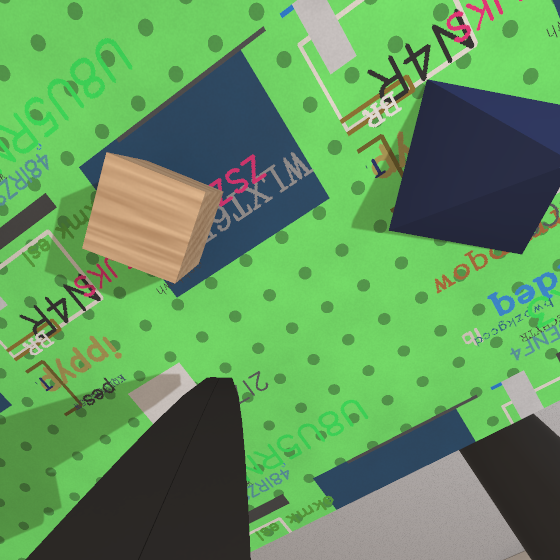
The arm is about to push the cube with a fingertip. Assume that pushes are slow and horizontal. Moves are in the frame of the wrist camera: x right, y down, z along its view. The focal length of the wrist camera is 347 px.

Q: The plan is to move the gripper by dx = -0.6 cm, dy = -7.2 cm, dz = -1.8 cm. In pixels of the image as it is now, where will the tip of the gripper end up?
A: (191, 168)

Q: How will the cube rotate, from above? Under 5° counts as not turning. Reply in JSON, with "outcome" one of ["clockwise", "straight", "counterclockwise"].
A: {"outcome": "counterclockwise"}

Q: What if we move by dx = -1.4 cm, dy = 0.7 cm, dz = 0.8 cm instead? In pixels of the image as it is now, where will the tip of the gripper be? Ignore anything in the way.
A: (187, 394)
